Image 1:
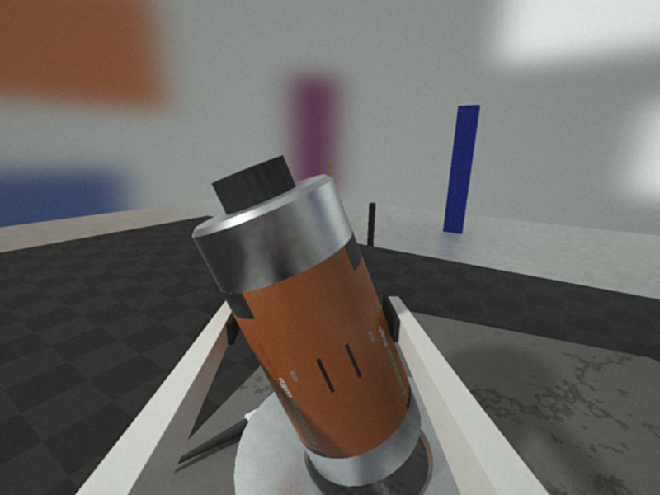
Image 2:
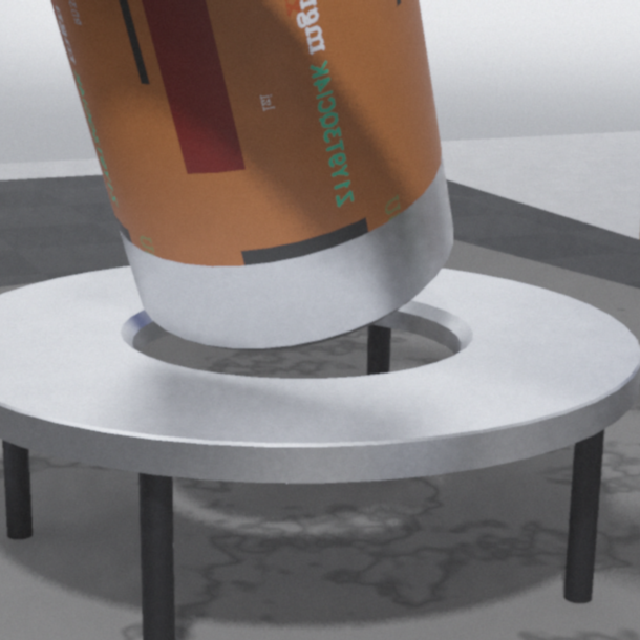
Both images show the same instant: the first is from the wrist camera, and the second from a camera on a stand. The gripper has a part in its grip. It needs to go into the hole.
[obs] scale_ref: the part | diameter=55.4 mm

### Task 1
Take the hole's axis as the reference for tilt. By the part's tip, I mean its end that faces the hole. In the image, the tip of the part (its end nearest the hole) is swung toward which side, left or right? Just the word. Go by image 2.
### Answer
right

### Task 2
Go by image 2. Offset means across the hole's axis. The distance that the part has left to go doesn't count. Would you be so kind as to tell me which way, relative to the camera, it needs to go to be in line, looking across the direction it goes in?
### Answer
Away from the camera

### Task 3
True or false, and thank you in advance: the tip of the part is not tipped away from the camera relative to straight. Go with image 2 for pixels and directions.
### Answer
False
